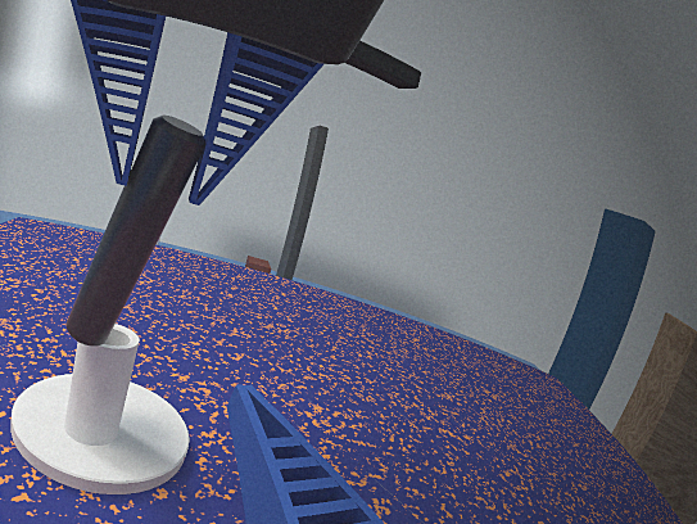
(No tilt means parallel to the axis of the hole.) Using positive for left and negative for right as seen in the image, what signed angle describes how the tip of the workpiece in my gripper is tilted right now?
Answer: 13°
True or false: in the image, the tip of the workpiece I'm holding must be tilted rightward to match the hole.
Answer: True
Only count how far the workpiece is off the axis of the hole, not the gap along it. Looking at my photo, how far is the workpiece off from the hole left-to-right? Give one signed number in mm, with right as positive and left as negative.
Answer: -9.5 mm
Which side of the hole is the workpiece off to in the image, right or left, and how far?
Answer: Left, 9.5 mm
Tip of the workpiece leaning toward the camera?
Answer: No
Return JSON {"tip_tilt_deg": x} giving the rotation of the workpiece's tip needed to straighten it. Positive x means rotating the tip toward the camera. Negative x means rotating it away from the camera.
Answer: {"tip_tilt_deg": 16}
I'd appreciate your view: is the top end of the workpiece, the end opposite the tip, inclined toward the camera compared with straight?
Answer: Yes
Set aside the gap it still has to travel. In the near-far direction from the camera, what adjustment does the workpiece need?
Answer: Move it farther from the camera.
